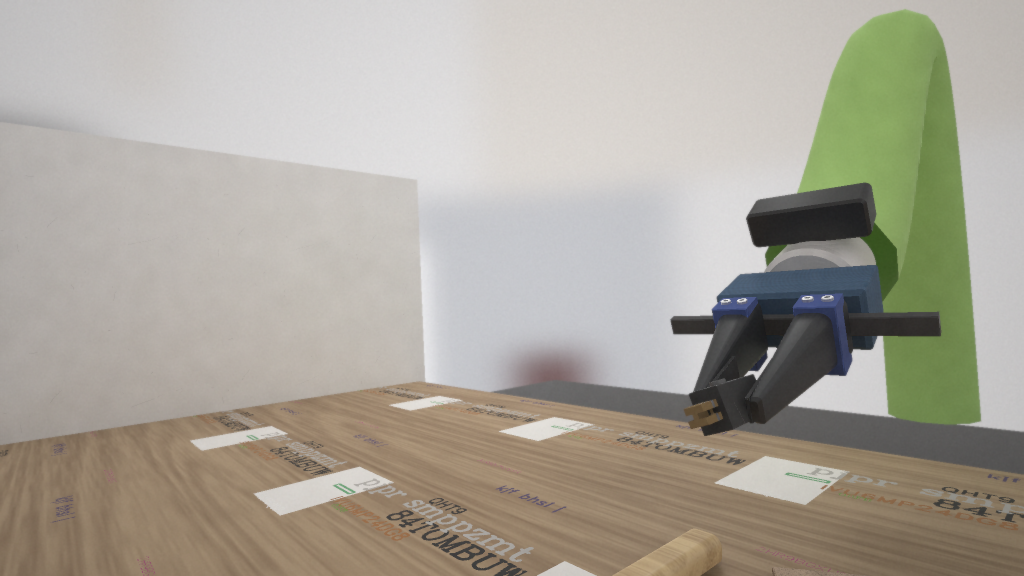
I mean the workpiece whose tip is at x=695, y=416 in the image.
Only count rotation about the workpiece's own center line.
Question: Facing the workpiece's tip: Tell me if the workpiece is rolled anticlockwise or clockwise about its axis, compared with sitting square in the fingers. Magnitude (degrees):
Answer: 20° anticlockwise
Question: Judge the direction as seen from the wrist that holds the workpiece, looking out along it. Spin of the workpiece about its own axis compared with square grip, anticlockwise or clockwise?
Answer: clockwise
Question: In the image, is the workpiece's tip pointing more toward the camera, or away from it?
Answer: toward
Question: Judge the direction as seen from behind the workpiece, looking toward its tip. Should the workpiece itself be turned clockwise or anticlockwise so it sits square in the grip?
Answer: anticlockwise
